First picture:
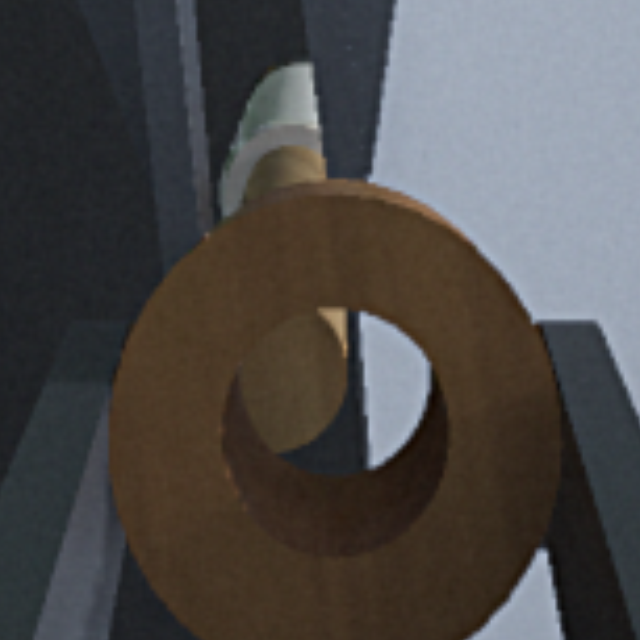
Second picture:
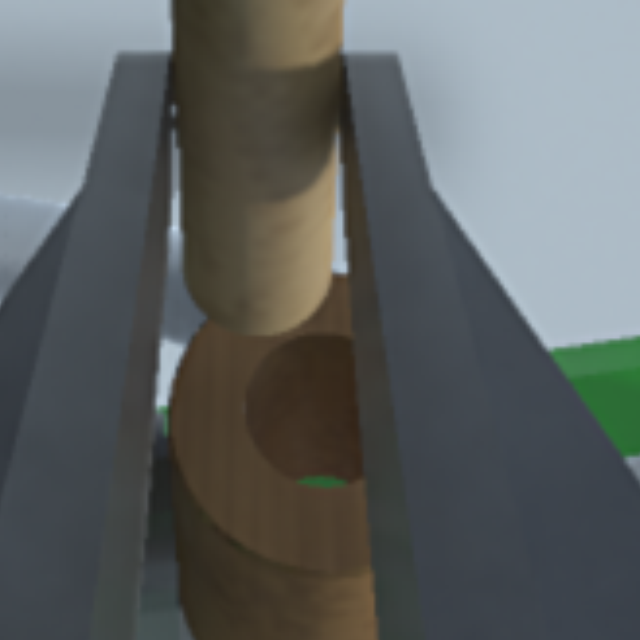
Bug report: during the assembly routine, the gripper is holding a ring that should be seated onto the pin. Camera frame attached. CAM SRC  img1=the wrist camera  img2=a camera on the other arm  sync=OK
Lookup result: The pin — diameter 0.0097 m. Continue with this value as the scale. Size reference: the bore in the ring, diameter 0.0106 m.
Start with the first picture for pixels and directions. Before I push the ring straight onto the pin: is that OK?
No. Tilt the ring's tail end 8 deg farther from the camera, pivoting on its leading end. Move the ring 3.8 mm left and 3.7 mm farther from the camera. Then slide it straight on.
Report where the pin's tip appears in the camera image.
(271, 372)
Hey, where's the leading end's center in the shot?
(335, 372)
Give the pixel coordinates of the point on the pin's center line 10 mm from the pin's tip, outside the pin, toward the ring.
(265, 428)
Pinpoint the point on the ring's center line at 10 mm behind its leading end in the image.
(335, 408)
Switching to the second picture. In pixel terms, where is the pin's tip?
(257, 260)
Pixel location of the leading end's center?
(323, 405)
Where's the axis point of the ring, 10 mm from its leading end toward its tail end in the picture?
(322, 504)
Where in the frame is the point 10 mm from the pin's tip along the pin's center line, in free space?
(257, 348)
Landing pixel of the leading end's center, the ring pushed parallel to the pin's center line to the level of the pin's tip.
(328, 304)
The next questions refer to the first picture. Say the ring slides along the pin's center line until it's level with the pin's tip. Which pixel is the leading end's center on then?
(333, 315)
